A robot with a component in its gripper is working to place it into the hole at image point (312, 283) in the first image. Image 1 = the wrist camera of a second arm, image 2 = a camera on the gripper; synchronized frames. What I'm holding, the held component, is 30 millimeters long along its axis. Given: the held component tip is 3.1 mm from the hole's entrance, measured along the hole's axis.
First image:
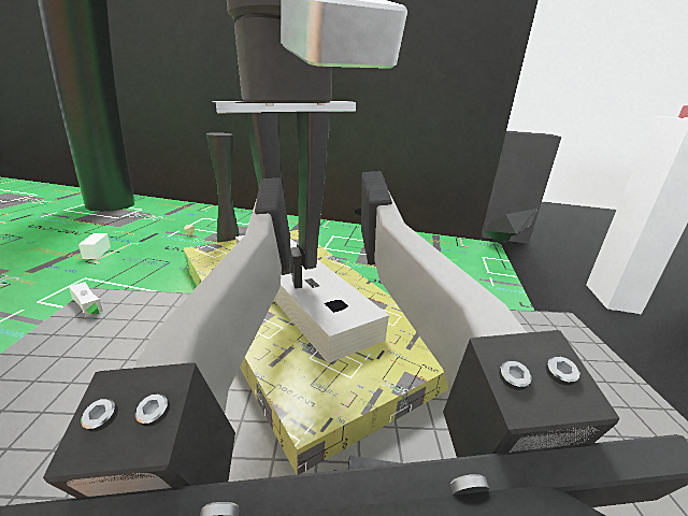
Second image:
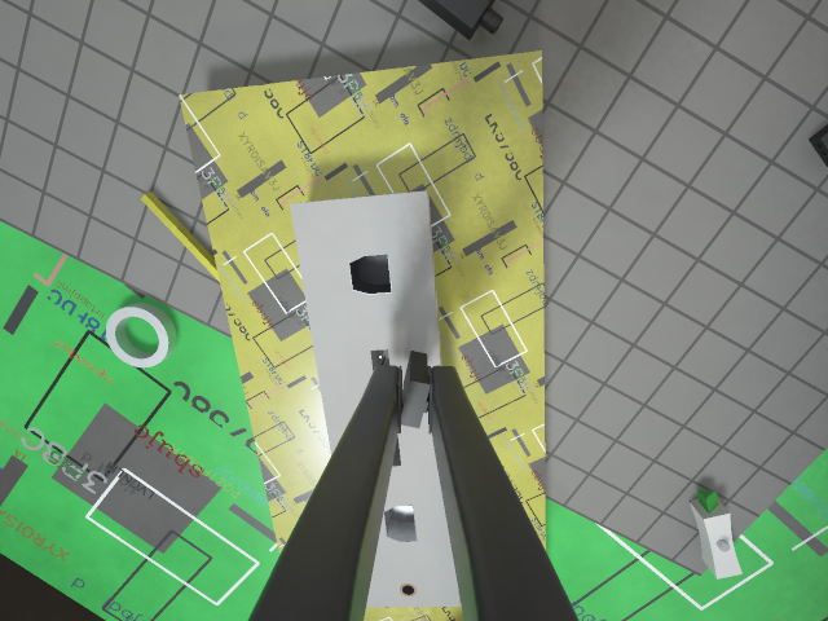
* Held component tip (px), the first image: (297, 283)
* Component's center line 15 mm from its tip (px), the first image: (296, 267)
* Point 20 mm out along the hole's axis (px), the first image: (312, 262)
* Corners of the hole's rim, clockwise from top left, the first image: (303, 279), (311, 278), (320, 286), (312, 288)
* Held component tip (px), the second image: (414, 369)
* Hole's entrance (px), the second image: (381, 368)
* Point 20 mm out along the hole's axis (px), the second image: (374, 390)
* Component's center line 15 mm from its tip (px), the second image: (414, 385)
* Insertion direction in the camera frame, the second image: [0.07, -0.27, 0.96]
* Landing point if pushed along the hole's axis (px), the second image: (415, 365)
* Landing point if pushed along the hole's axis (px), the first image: (297, 286)

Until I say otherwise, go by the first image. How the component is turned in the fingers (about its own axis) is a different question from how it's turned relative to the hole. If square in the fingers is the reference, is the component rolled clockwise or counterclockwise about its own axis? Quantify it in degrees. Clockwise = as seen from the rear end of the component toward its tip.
12.1 deg clockwise

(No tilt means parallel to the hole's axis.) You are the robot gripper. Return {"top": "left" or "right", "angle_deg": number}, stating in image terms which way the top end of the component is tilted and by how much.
{"top": "left", "angle_deg": 2.6}

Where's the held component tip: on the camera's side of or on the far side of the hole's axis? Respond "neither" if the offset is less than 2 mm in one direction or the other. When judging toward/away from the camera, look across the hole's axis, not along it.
Camera's side

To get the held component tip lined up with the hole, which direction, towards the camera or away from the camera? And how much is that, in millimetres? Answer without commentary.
6.8 mm away

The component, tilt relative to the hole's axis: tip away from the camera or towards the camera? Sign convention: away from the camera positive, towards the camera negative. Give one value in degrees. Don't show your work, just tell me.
1.6

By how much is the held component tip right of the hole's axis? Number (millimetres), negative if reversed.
-12.7

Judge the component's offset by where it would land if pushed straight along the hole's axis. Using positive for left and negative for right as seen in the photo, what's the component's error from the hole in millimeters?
+12.7 mm

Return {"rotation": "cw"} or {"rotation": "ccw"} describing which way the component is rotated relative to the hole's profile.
{"rotation": "cw"}

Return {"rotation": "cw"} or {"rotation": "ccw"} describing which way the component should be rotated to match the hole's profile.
{"rotation": "ccw"}
